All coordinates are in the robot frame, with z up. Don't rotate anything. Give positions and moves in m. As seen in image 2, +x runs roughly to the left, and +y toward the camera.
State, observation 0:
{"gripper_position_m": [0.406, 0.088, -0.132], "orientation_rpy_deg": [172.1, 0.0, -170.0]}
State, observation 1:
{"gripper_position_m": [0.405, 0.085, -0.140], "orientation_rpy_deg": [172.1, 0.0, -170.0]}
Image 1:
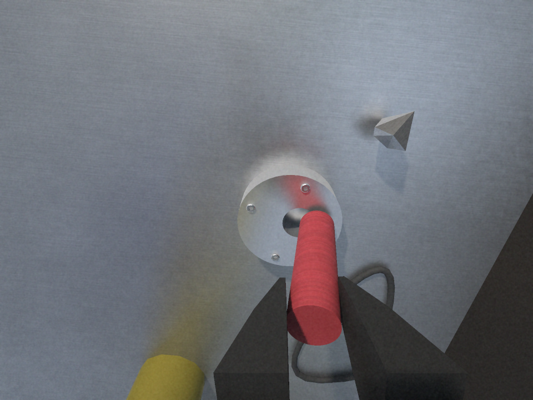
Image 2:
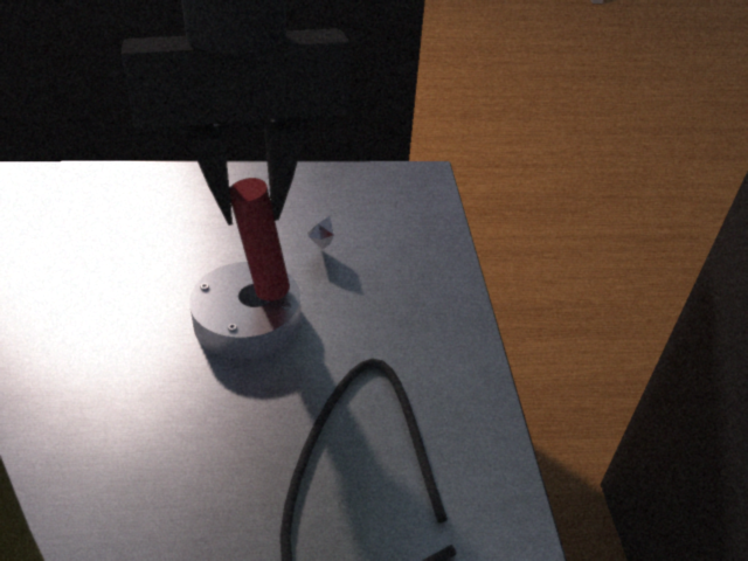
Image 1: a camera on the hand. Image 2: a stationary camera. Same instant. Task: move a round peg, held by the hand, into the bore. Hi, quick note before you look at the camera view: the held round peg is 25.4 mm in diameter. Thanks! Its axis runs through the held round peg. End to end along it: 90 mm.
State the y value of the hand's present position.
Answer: 0.085 m
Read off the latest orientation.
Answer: [172.1, 0.0, -170.0]
